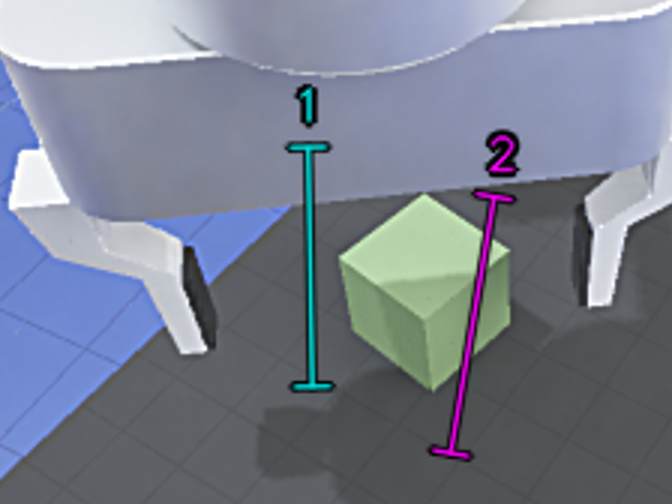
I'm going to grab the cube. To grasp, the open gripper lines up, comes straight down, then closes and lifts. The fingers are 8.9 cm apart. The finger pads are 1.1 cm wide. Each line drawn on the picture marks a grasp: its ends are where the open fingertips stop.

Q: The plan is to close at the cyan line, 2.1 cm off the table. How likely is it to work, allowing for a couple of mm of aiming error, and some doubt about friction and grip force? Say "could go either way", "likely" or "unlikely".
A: unlikely
